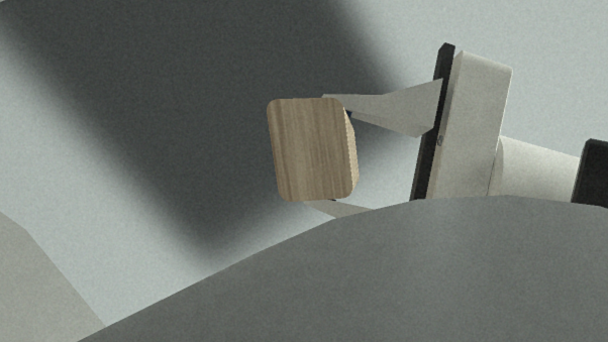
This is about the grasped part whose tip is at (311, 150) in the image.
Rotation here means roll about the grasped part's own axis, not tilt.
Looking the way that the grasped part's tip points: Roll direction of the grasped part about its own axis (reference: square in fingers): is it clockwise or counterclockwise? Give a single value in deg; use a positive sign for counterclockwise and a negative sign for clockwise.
-16.5
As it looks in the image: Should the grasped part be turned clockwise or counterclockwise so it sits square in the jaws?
clockwise
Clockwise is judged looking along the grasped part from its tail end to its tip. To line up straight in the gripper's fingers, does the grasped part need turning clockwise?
no
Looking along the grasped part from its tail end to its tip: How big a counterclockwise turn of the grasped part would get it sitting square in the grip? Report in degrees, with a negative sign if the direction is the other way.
16.5
